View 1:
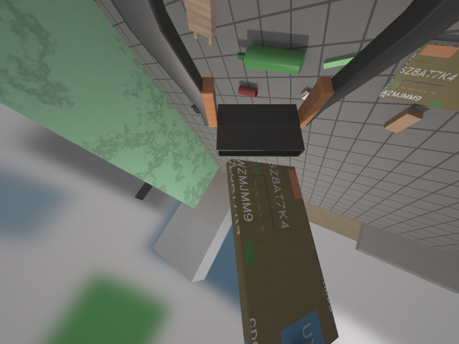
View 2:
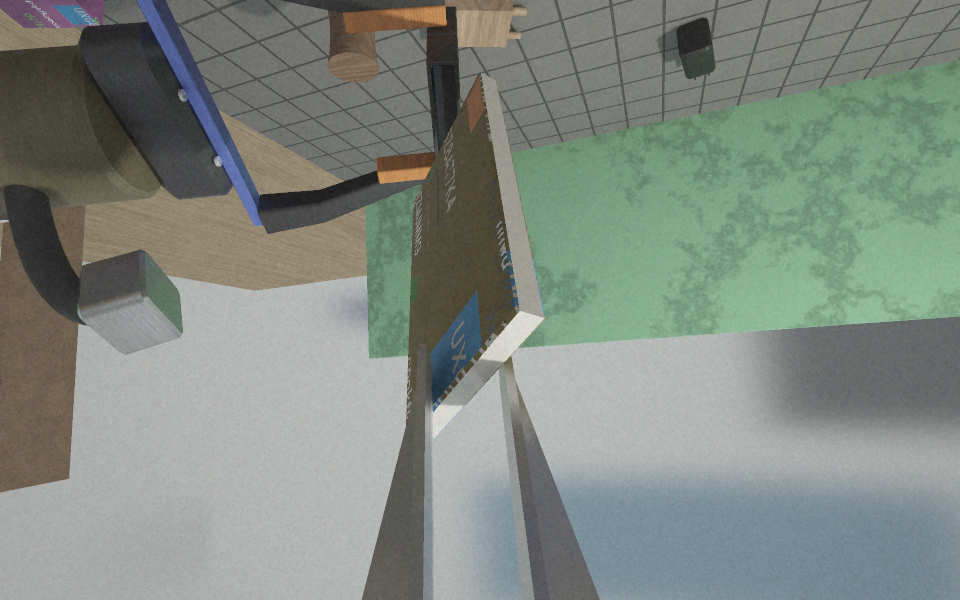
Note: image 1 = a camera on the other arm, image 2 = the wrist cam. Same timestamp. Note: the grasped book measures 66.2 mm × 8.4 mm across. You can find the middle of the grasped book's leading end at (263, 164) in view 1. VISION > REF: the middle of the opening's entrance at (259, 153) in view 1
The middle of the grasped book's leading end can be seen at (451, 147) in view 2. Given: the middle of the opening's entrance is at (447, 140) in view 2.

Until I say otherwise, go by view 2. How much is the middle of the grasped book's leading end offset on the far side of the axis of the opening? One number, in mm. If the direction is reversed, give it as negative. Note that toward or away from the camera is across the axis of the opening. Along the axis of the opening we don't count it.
-3.2

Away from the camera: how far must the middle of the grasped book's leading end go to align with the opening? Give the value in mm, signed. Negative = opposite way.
3.2

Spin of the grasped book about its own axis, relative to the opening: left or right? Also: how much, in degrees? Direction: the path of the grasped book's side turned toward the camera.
right, 28°

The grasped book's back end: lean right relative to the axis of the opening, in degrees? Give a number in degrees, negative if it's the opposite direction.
1

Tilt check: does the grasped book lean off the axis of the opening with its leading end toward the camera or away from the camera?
away

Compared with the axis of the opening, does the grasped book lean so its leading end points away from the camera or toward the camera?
away

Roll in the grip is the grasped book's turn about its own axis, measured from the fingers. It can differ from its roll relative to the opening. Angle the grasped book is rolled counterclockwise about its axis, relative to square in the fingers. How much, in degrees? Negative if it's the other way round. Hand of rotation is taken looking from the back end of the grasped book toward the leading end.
-28

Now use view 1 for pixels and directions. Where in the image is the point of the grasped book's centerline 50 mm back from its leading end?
(276, 230)

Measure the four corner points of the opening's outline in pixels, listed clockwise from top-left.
(218, 150), (302, 150), (297, 156), (219, 156)

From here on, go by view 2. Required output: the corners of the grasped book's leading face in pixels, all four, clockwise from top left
(480, 73), (495, 81), (427, 207), (414, 202)

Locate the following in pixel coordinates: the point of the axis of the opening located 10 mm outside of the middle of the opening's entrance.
(448, 154)

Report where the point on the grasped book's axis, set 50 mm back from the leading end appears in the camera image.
(455, 222)

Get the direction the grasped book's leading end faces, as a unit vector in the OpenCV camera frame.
[-0.07, -0.74, 0.67]

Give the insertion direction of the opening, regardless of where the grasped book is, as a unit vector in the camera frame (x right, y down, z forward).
[-0.05, -0.81, 0.59]

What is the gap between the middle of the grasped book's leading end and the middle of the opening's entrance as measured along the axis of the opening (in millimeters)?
9.3 mm

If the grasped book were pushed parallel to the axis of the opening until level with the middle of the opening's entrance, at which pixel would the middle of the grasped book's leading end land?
(451, 134)

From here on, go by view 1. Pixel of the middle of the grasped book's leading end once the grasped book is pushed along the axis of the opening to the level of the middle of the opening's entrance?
(262, 154)

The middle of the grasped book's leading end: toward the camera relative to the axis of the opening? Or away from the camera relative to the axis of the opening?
away

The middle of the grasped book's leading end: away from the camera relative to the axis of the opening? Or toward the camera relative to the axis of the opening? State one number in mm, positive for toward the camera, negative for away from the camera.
-2.3
